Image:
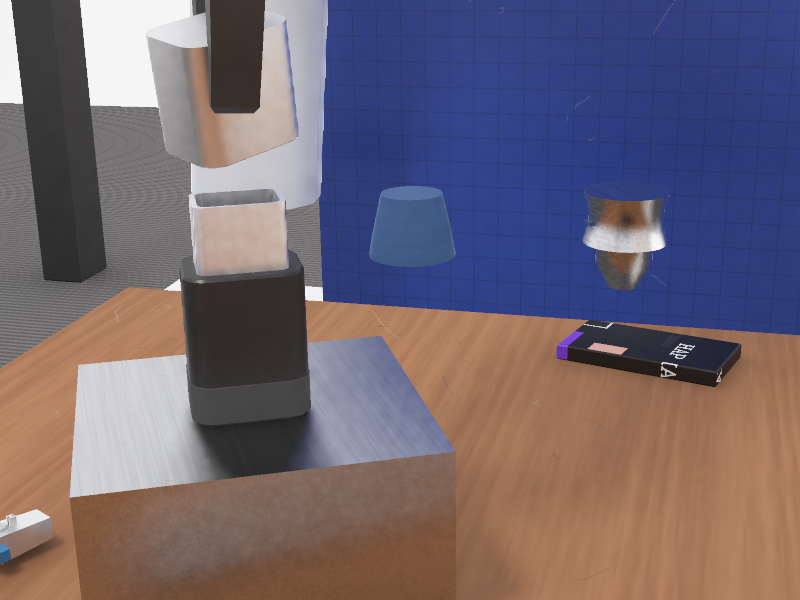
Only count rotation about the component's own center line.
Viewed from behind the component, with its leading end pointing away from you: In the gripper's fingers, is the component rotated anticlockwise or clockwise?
anticlockwise
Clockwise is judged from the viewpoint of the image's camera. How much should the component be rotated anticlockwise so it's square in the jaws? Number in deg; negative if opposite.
-28
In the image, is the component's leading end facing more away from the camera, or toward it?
away
